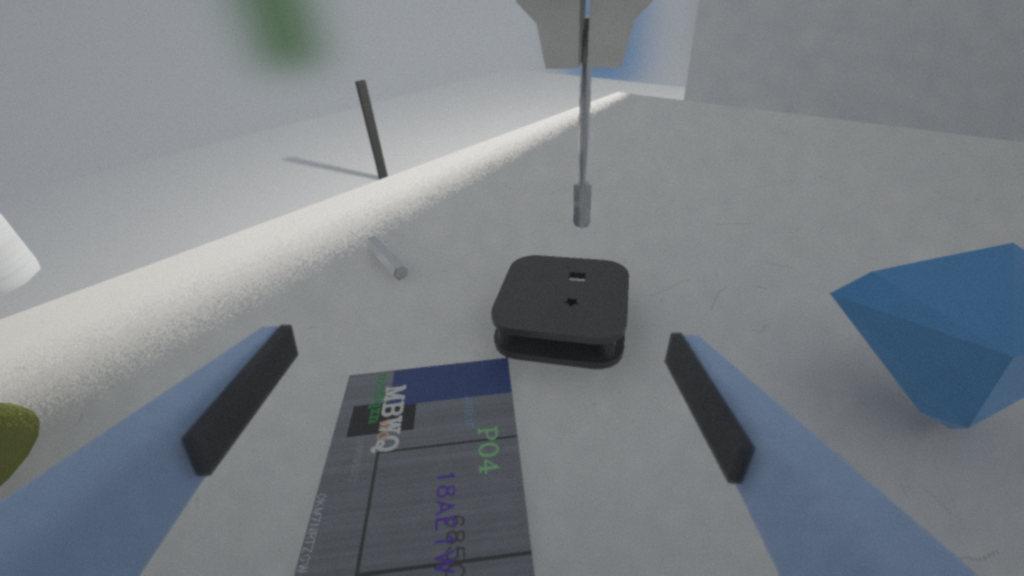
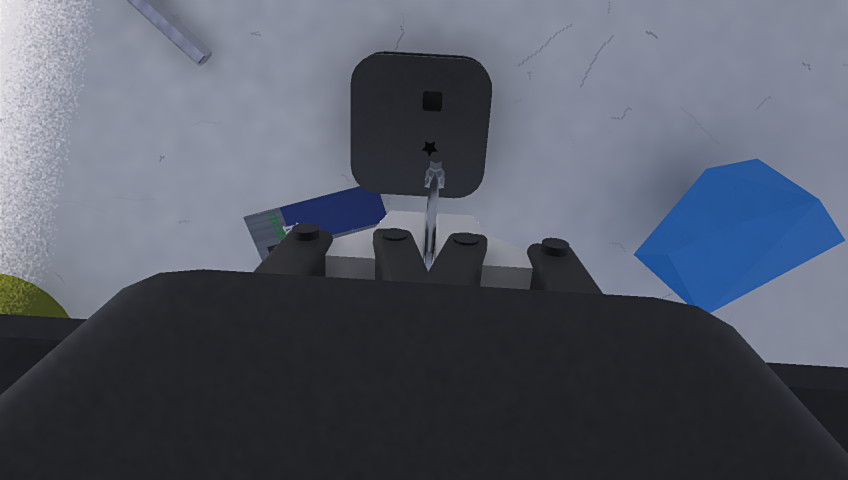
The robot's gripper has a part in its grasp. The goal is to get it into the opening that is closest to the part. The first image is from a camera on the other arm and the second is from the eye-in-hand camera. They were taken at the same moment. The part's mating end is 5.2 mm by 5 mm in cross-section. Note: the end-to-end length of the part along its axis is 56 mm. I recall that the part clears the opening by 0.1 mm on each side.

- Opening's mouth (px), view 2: (429, 148)
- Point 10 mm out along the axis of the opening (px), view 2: (428, 155)
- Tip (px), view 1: (581, 225)
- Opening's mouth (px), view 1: (571, 301)
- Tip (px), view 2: (435, 167)

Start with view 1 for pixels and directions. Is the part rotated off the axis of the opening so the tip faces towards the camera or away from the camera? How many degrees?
Away, 3°
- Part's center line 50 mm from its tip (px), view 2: (429, 245)
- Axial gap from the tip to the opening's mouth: 28.9 mm
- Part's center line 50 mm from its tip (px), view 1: (586, 46)

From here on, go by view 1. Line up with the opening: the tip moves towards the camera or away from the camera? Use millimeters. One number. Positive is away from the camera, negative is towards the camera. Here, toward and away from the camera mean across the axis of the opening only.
-1.4

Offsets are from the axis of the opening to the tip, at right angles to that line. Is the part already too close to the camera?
No
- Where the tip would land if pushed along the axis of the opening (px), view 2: (437, 143)
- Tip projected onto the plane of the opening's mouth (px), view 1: (579, 299)
